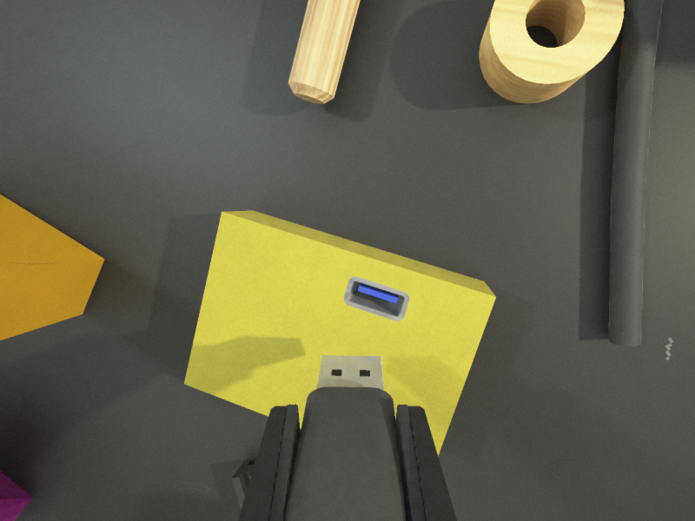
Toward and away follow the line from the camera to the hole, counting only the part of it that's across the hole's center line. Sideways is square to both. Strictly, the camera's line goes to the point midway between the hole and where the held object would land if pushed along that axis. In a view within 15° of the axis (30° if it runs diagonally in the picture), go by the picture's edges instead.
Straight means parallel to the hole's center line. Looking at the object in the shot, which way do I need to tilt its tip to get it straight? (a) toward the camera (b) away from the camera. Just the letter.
b
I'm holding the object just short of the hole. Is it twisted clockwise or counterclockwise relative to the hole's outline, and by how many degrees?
Counterclockwise, 14.5 degrees.
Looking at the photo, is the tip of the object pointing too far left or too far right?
It's pointing too far left.
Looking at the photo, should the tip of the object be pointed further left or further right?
It should be pointed further right.
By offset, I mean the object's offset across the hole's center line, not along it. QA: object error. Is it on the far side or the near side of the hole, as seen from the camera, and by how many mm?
Far side, 10 mm
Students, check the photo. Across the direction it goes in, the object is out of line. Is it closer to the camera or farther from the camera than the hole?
Farther
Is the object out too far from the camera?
Yes
